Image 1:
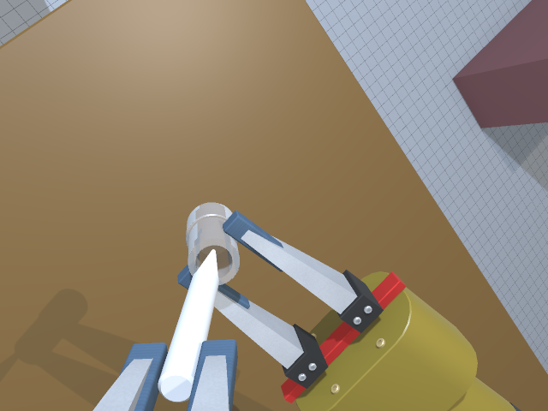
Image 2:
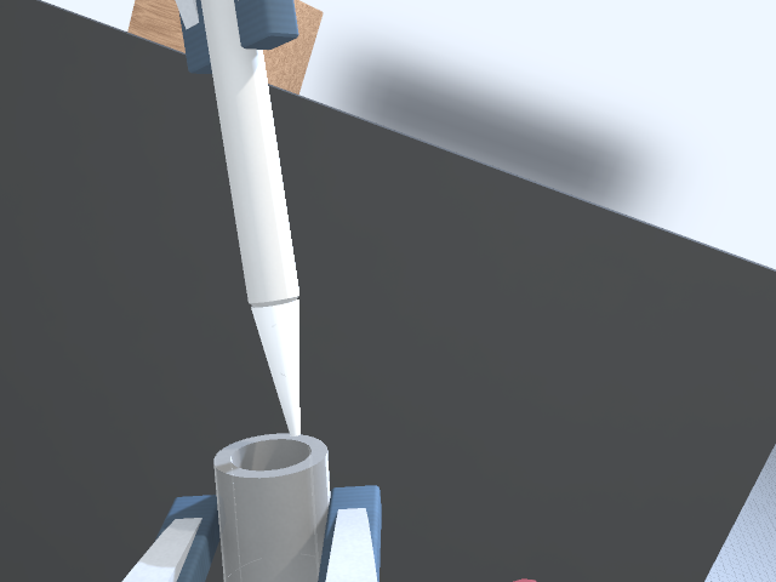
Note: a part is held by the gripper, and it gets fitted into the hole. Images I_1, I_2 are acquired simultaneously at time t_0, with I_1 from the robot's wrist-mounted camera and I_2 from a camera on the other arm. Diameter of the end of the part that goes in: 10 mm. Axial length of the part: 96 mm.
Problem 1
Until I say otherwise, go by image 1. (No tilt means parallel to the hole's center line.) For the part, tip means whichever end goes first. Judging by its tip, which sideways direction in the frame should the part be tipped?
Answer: Left
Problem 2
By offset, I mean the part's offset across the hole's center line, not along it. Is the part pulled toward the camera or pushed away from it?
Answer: pulled
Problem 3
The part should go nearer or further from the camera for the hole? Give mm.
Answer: Further, 6 mm.
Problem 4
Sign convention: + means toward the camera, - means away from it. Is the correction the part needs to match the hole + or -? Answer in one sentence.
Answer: The correction is -.
